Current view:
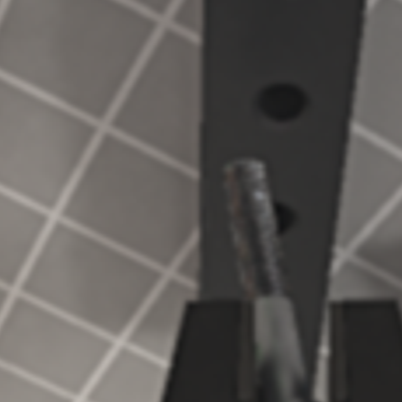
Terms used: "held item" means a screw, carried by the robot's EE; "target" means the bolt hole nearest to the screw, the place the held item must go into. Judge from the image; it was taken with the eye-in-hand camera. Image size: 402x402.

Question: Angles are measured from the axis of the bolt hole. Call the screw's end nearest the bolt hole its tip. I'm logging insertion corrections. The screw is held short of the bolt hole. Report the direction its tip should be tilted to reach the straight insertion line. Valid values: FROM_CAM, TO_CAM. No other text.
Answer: FROM_CAM
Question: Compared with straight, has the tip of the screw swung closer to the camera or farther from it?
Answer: closer
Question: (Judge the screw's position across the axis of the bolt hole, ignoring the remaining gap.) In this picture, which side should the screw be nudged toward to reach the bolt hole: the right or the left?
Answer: It should be nudged toward the right.
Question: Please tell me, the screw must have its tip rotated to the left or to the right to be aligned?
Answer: To the right.
